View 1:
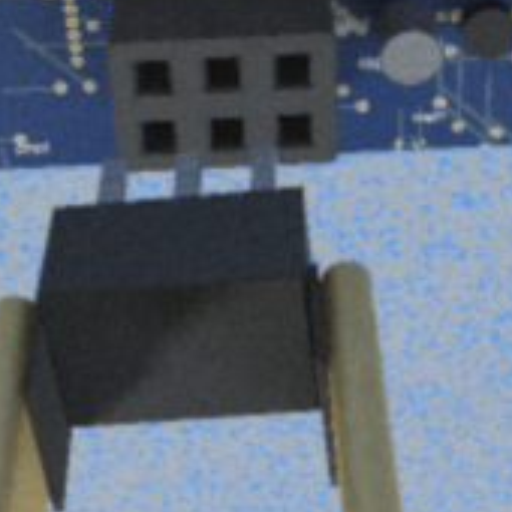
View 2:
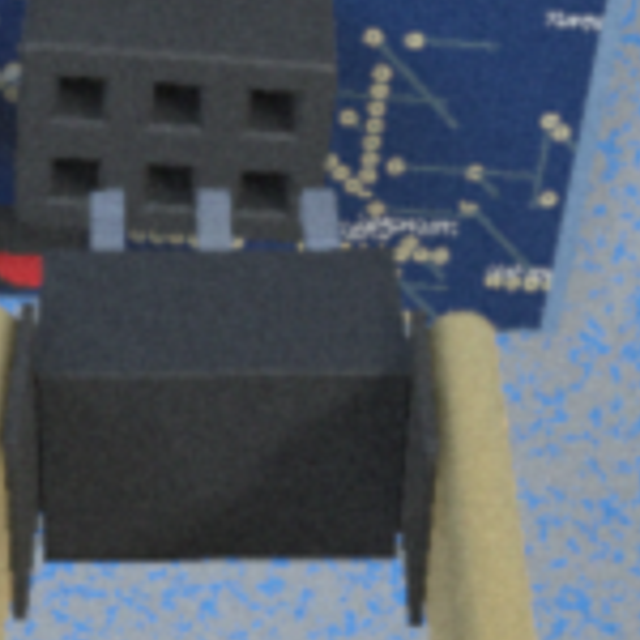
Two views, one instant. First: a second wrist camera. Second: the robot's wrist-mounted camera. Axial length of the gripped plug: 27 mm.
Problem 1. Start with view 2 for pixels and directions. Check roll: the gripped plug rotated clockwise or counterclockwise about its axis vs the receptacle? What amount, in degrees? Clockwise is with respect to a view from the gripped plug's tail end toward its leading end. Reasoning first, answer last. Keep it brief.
Across its leading end, its midline runs from (93, 247) to (330, 246)
Matched to the receptacle, that would run from (93, 240) to (330, 252)
So it's rolled about 4° counterclockwise
Final answer: Counterclockwise, 4 degrees
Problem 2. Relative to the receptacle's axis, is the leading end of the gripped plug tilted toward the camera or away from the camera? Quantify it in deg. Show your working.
If it were straight, the gripped plug would be seen about 35° from end-on
It's seen about 35° from end-on
Its tail end leans 35 - 35 = 0°
Final answer: 0 degrees
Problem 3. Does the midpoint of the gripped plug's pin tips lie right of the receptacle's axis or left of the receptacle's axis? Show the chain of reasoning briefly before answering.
Leading end at (212, 246), receptacle at (172, 148)
Gap along the axis ≈ 15.8 mm
Pushed straight in, it lands at (213, 137)
Its miss has a component of 40.9 px right
Scale that way ≈ 12.01 px/mm
Offset = 40.9 / 12.01 = 3.4 mm
Final answer: Right
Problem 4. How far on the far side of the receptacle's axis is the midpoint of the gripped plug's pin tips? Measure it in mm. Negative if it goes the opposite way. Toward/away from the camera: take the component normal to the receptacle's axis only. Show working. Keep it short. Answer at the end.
View 2: leading end at (212, 246), receptacle at (172, 148)
View 1: leading end at (194, 193), receptacle at (224, 104)
Let g be the gap along the axis, d the offset away from view 2's camera, and s the offset to the right in view 2
s ≈ 3.4 mm
In view 2 it looks 7.5 mm out along the axis: 0.54 g + 0.84 d - 0.01 s = 7.5
In view 1 it looks 9.5 mm out along the axis: 0.52 g - 0.85 d + 0.09 s = 9.5
Solving: g = 15.8 mm, d = -1.2 mm
Final answer: -1.2
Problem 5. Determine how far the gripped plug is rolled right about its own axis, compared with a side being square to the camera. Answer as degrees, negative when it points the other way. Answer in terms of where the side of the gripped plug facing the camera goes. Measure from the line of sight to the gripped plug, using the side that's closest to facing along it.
3
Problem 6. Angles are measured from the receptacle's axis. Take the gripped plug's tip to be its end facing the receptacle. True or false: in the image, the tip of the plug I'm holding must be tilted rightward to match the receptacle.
True
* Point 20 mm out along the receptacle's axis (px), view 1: (224, 202)
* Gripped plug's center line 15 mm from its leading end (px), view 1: (187, 278)
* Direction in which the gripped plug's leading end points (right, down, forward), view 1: [0.04, -0.60, 0.80]
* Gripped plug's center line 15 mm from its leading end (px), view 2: (217, 364)
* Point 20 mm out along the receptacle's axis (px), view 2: (167, 290)
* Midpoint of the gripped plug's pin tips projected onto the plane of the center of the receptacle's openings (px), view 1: (196, 116)
